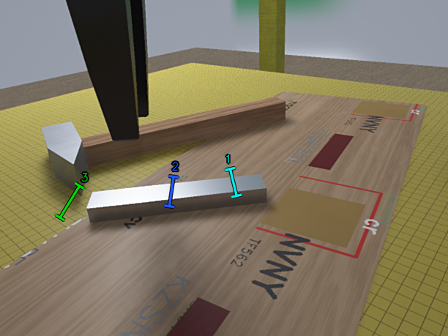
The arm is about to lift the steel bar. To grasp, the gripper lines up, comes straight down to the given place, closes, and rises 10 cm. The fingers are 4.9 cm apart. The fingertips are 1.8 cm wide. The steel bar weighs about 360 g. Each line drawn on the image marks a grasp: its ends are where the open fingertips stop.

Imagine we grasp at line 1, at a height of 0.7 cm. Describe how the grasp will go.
A finger hits the steel bar on the way in.
